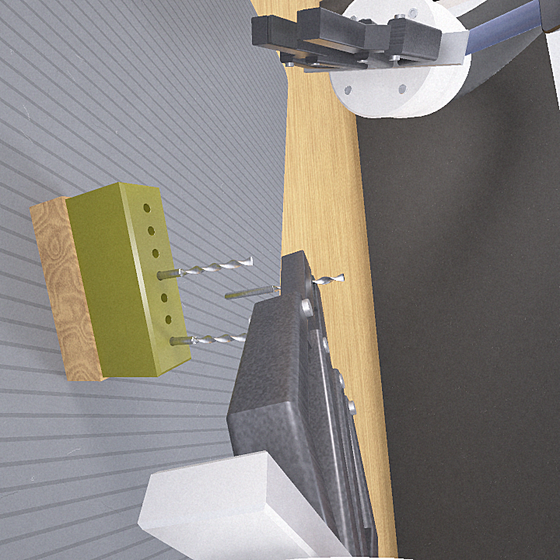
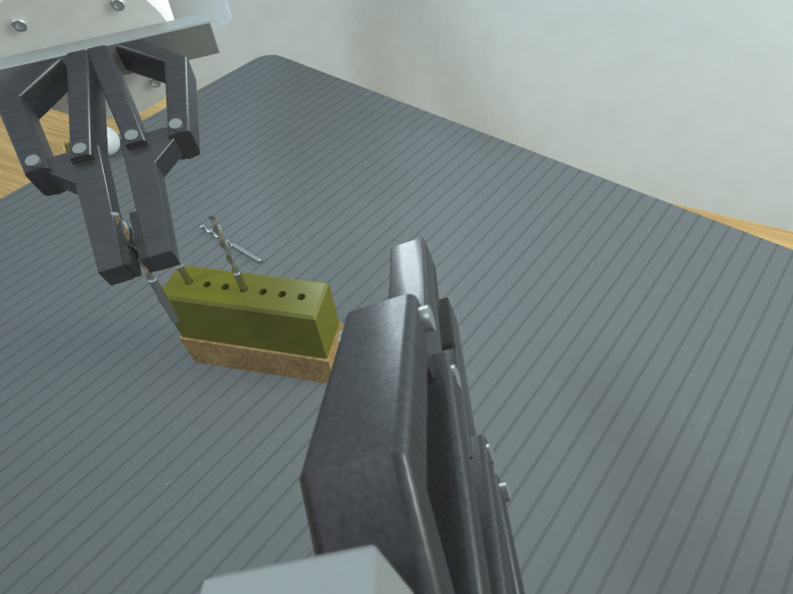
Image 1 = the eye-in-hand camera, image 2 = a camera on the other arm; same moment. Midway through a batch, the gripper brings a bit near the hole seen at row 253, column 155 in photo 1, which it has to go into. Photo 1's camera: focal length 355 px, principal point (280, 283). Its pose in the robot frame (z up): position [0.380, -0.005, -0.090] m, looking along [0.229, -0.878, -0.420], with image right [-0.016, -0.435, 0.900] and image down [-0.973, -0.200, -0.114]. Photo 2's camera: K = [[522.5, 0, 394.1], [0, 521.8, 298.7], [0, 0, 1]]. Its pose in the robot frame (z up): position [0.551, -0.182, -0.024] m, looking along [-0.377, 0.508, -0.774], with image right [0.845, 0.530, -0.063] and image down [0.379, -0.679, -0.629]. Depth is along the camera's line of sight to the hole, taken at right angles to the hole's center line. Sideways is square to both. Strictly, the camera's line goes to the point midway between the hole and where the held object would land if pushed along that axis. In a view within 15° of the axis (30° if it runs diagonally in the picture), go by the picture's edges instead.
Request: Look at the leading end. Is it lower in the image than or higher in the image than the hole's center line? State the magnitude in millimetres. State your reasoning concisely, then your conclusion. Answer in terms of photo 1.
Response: Leading end at (226, 296), hole at (155, 253)
Gap along the axis ≈ 9.8 mm
Pushed straight in, it lands at (207, 298)
Its miss has a component of 52.1 px toward the bottom of the picture
Scale that way ≈ 2.45 px/mm
Offset = 52.1 / 2.45 = 21.3 mm
=> 21.3 mm lower
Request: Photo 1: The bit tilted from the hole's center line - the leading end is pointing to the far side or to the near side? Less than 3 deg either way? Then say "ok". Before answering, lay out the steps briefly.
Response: Leading end at (226, 296)
50 mm back along its center line: (336, 278)
If it were straight, that would be at (337, 283)
The difference has a component of 0.5 px to the near side
At about 0.76 px/mm, that's 0.5 / 0.76 = 0.7 mm
Its rear end leans asin(0.7 / 50) = 1° that way, so its leading end points to the far side
=> ok
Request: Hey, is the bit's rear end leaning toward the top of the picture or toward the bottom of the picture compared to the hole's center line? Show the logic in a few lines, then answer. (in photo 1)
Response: Leading end at (226, 296)
50 mm back along its center line: (336, 278)
If it were straight, that would be at (337, 283)
The difference has a component of 5.4 px toward the top of the picture
At about 2.67 px/mm, that's 5.4 / 2.67 = 2.0 mm
Its rear end leans asin(2.0 / 50) = 2° that way, so its leading end points toward the bottom of the picture
=> up
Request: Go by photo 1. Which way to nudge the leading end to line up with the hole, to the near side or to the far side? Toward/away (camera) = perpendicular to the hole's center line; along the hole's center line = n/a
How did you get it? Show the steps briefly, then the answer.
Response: Photo 1: leading end at (226, 296), hole at (155, 253)
Photo 2: leading end at (175, 320), hole at (262, 291)
Let g be the gap along the axis, d the offset away from photo 1's camera, and s the offset downward in photo 1
s ≈ 21.3 mm
In photo 1 it looks 23.9 mm out along the axis: 0.73 g + 0.68 d - 0.07 s = 23.9
In photo 2 it looks 1.4 mm out along the axis: 0.69 g - 0.56 d + 0.46 s = 1.4
Solving: g = 9.7 mm, d = 26.9 mm
=> near side
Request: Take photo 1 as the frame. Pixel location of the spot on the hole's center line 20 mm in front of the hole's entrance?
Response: (198, 245)
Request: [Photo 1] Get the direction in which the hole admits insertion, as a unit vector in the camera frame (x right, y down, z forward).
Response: [-0.90, 0.11, 0.42]
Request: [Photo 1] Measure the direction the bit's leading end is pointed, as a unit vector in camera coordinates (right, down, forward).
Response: [-0.89, 0.15, 0.43]
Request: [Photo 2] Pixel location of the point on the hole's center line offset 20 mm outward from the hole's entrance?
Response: (249, 258)
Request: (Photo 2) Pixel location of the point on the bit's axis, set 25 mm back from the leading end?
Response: (150, 276)
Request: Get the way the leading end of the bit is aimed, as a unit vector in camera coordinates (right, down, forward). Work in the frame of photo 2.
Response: [0.02, 0.63, 0.77]
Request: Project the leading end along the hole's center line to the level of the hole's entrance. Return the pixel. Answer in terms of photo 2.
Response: (185, 335)
